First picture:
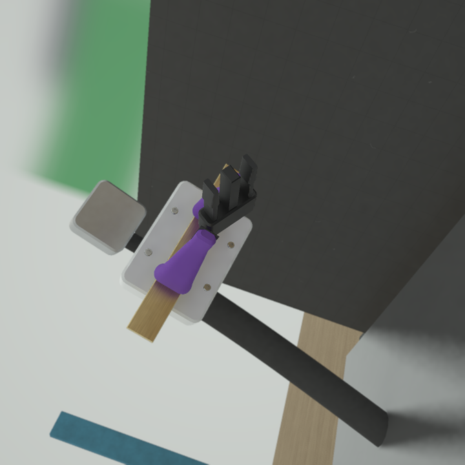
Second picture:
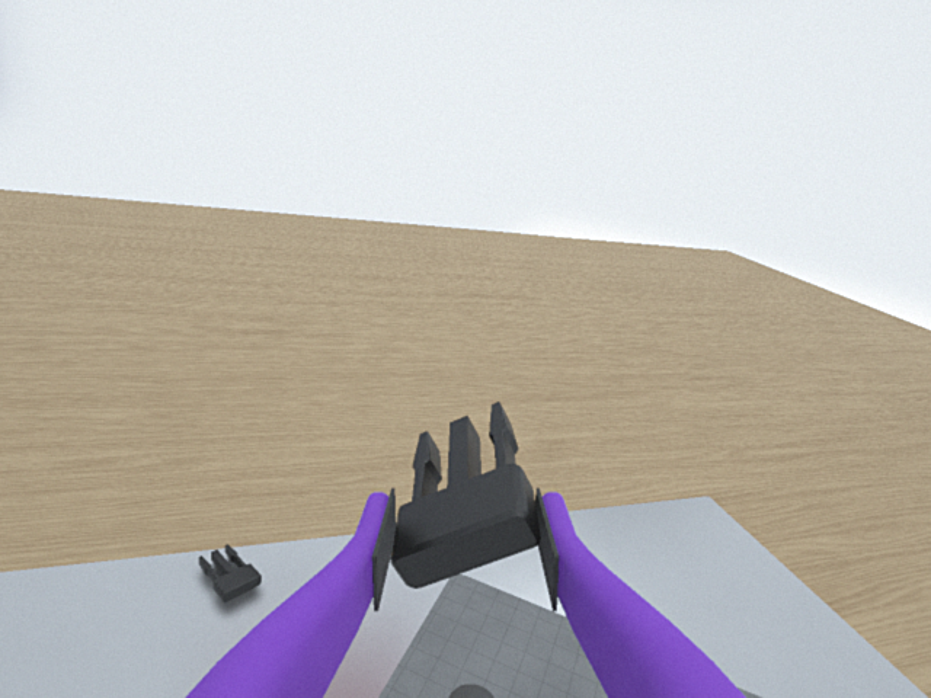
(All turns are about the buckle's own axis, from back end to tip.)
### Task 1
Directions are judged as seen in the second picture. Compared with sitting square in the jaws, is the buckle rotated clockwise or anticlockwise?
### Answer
anticlockwise
